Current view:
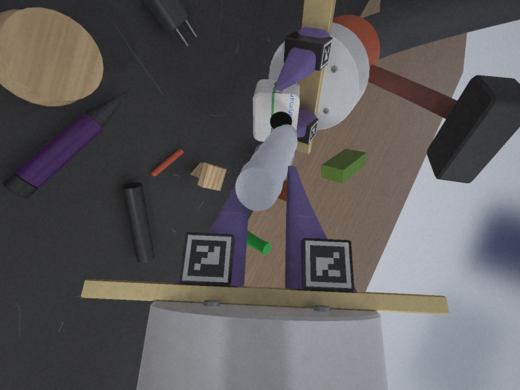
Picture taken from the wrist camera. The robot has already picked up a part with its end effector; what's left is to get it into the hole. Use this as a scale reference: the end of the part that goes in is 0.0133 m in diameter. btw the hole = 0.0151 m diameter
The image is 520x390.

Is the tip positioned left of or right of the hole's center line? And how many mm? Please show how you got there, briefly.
Tip at (286, 135), hole at (280, 121)
Gap along the axis ≈ 18.7 mm
Pushed straight in, it lands at (287, 119)
Its miss has a component of 6.5 px right
Scale that way ≈ 1.48 px/mm
Offset = 6.5 / 1.48 = 4.4 mm
Answer: right, 4.4 mm

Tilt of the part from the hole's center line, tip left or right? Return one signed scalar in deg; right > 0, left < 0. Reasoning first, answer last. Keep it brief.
Tip at (286, 135)
50 mm back along its center line: (272, 161)
If it were straight, that would be at (283, 191)
The difference has a component of 13.2 px left
At about 2.12 px/mm, that's 13.2 / 2.12 = 6.2 mm
Its rear end leans asin(6.2 / 50) = 7° that way, so its tip points right
Answer: 7

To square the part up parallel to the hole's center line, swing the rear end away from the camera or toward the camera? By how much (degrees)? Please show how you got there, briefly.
Tip at (286, 135)
50 mm back along its center line: (272, 161)
If it were straight, that would be at (283, 191)
The difference has a component of 25.0 px toward the camera
At about 1.6 px/mm, that's 25.0 / 1.6 = 15.6 mm
Its rear end leans asin(15.6 / 50) = 18° that way, so its tip points away from the camera
Answer: away, 18°
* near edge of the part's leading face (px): (287, 124)
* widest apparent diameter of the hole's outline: 22 px
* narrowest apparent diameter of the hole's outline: 20 px
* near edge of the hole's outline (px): (281, 111)
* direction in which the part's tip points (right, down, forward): [0.22, -0.44, 0.87]
